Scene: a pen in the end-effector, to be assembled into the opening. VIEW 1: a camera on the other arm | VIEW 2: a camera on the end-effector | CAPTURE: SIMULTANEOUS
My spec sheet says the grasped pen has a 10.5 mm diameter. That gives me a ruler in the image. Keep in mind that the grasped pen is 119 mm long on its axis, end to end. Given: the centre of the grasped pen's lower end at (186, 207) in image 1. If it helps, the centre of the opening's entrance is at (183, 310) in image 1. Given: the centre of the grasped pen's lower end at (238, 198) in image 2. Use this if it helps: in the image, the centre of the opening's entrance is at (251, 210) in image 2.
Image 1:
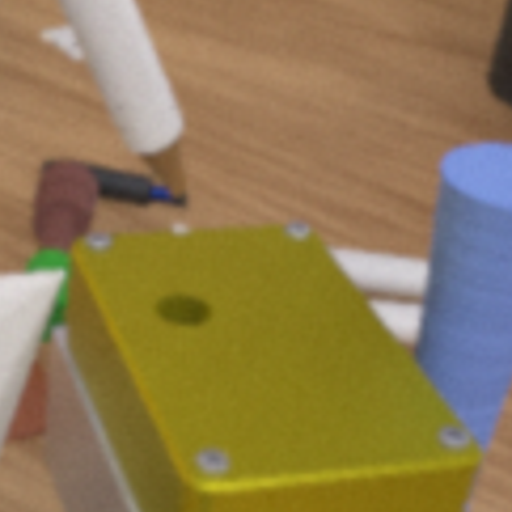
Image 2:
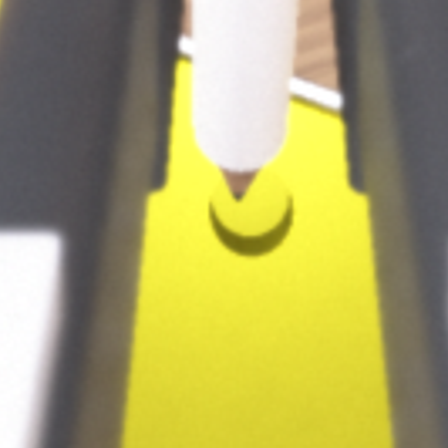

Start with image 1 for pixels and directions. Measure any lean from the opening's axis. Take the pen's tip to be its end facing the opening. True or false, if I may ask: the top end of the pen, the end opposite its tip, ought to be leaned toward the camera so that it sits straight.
False
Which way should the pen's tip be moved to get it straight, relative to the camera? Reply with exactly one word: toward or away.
toward
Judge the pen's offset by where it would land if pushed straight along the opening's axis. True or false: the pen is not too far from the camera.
True
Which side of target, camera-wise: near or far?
Near.
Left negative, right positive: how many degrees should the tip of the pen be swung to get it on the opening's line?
-22.9°
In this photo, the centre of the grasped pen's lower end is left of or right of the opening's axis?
Left
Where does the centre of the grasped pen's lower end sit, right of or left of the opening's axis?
Left
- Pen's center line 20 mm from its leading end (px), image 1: (150, 125)
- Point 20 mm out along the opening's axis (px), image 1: (195, 216)
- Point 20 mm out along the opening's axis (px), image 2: (253, 231)
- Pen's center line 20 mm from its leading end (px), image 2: (241, 120)
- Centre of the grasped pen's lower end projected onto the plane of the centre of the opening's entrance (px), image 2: (237, 177)
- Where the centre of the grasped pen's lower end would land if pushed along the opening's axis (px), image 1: (172, 319)
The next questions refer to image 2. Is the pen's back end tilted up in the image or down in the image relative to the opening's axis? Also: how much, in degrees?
29.6 deg up
